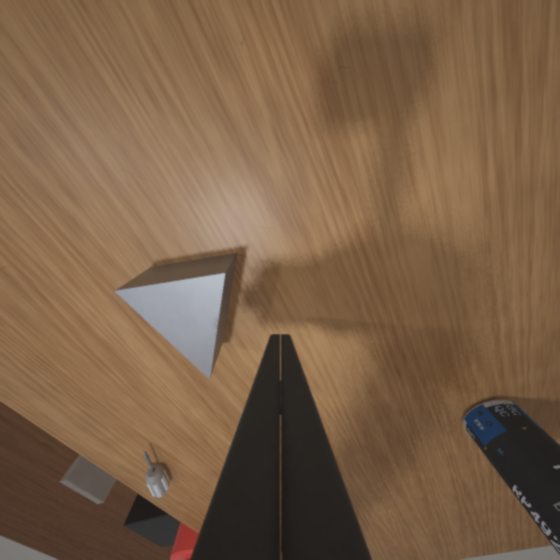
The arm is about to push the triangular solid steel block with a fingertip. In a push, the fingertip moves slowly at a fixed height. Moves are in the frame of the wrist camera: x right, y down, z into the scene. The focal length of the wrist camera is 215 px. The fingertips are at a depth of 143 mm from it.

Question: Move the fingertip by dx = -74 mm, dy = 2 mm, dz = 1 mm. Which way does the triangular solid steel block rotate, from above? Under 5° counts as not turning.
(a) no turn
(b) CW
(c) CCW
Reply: b

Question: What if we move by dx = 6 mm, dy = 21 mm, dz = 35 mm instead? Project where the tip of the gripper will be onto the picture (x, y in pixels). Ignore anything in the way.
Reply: (287, 349)

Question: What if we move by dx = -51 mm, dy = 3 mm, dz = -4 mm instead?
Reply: (201, 341)

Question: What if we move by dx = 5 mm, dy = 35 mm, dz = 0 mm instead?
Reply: (288, 388)

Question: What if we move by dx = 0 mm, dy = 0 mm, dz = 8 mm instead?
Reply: (280, 332)

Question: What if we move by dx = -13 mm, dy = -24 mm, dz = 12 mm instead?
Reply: (261, 298)

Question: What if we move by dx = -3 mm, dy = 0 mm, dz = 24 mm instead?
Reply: (276, 327)

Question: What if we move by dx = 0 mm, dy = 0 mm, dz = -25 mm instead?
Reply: (280, 347)
